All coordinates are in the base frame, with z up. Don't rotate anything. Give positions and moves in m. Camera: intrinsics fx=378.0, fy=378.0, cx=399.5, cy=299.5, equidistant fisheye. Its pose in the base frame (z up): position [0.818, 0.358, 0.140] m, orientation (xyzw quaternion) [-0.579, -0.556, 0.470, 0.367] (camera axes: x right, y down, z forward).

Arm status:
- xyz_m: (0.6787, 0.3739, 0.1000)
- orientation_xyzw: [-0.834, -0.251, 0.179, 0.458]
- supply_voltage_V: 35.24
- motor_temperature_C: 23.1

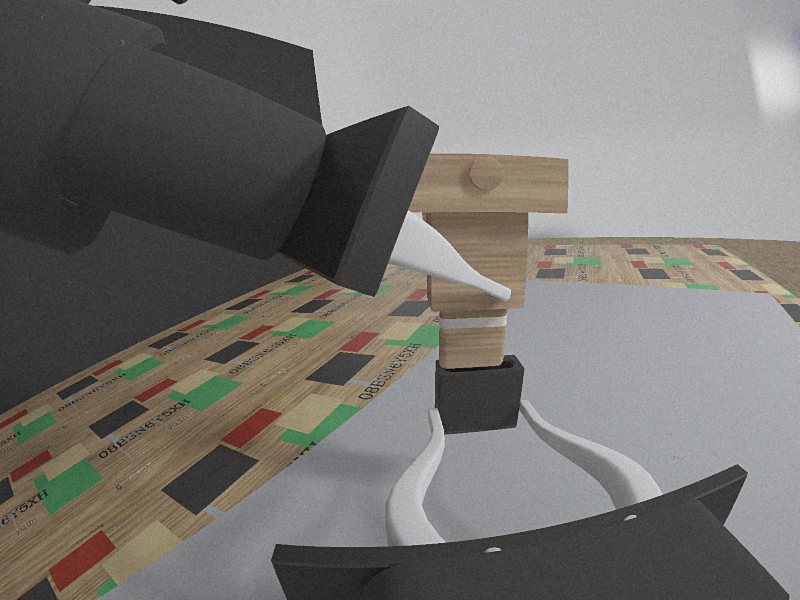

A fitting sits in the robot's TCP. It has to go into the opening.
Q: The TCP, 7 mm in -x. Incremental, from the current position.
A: (-0.0070, 0.0000, 0.0000)
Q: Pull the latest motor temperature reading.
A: 23.1 C
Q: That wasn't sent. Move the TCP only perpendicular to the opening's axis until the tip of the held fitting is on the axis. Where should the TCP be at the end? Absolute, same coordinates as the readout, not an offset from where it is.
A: (0.6791, 0.3773, 0.0996)
